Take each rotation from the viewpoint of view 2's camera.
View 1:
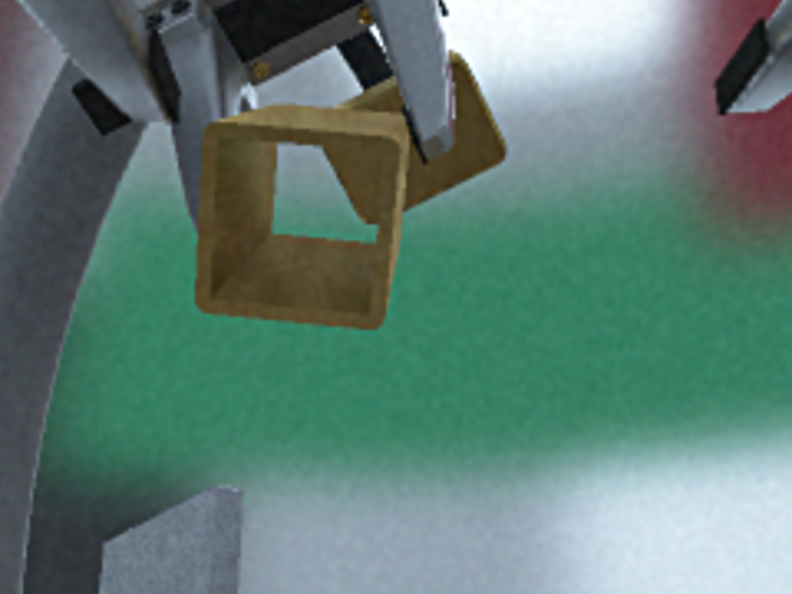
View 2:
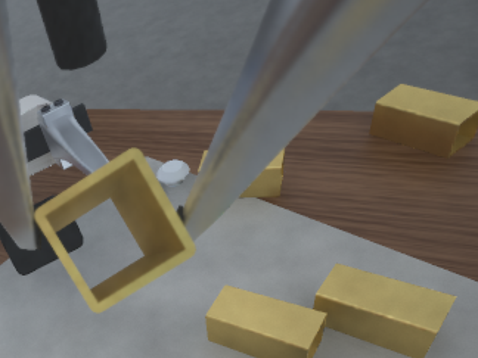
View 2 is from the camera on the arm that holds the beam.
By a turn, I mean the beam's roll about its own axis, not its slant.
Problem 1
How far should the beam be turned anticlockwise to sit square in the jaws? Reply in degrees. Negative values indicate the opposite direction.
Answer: -31.1
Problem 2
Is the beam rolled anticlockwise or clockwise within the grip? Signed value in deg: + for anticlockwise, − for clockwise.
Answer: 31.1
